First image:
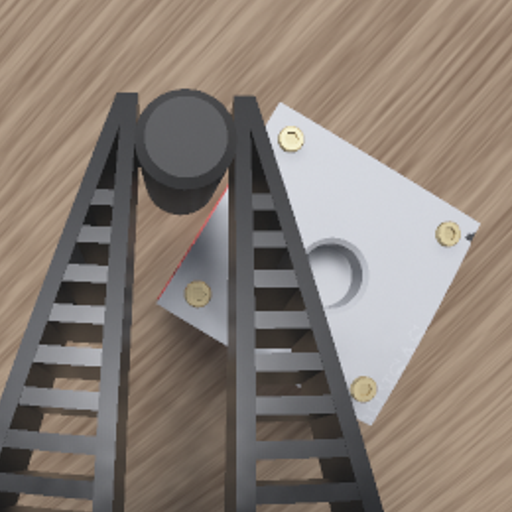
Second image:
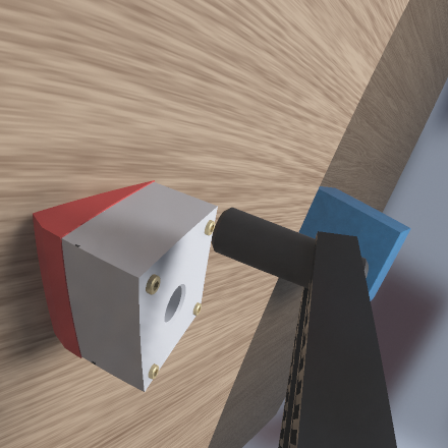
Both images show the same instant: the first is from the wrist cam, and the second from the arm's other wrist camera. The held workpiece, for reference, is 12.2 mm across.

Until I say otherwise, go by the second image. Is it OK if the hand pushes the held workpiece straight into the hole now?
Not yet. Move the held workpiece 25.0 mm down in the image and 21.8 mm away from the camera. Then push it straight in.
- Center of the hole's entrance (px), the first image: (332, 275)
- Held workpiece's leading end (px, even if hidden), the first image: (180, 180)
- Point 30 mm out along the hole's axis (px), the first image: (378, 275)
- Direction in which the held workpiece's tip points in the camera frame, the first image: [-0.02, 0.25, 0.97]
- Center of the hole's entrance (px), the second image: (175, 305)
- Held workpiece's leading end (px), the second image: (220, 228)
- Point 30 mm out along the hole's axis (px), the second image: (262, 341)
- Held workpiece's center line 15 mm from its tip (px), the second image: (274, 249)
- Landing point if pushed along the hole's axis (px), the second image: (184, 214)
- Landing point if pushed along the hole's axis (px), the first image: (180, 188)

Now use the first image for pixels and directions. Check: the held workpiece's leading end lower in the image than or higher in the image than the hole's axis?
Higher
